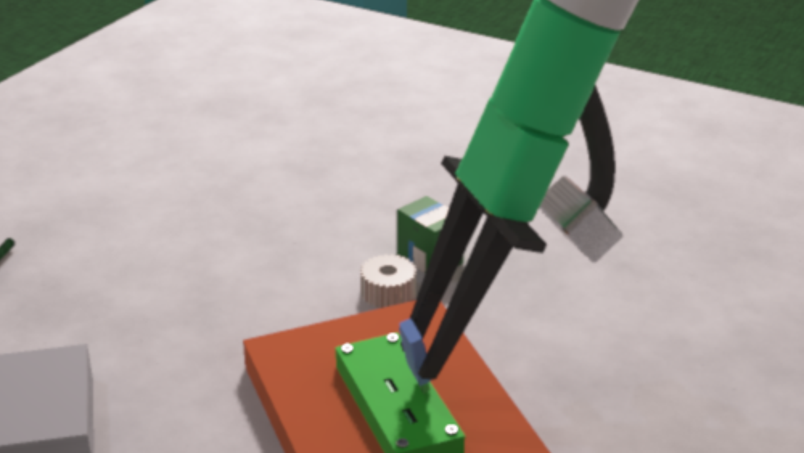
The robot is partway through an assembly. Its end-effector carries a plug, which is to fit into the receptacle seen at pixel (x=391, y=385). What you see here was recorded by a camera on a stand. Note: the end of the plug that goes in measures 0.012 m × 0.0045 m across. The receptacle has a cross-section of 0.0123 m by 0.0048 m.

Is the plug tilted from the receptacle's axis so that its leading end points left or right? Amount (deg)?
right, 9°
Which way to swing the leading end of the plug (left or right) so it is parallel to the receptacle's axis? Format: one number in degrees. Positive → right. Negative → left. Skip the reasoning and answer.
-9
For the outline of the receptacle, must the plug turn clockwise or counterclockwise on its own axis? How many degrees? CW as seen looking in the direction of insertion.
Hard to tell from this view: probably between 15° clockwise and 13° counterclockwise. A closer look or another angle would help.
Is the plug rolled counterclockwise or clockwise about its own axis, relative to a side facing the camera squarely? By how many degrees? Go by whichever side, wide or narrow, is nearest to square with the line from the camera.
Unclear from this view: somewhere between 8° counterclockwise and 36° counterclockwise. A closer look or another angle would help.
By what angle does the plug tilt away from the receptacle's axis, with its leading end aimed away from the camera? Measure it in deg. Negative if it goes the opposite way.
14
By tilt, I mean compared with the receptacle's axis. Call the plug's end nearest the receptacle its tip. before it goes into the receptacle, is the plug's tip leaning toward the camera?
no
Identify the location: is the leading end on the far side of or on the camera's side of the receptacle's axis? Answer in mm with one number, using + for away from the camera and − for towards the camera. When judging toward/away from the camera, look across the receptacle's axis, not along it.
-0.7
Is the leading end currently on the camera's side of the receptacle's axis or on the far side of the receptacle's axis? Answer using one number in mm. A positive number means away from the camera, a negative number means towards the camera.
-0.7
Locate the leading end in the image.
(422, 384)
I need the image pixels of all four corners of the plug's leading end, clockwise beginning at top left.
(414, 378), (422, 375), (430, 390), (423, 393)
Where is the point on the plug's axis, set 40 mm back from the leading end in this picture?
(412, 340)
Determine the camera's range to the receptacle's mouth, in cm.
69.4 cm
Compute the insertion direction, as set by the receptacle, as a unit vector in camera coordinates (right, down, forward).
[0.02, 0.83, 0.55]
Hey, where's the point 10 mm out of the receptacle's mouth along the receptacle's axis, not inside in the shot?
(391, 371)
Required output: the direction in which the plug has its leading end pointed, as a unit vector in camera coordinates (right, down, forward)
[0.18, 0.67, 0.72]
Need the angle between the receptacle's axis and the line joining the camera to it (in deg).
50°
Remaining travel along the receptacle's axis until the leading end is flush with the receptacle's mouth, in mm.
1.5 mm
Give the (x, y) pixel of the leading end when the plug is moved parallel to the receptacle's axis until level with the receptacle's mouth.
(422, 386)
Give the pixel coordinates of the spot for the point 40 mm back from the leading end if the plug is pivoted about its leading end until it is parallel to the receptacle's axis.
(423, 327)
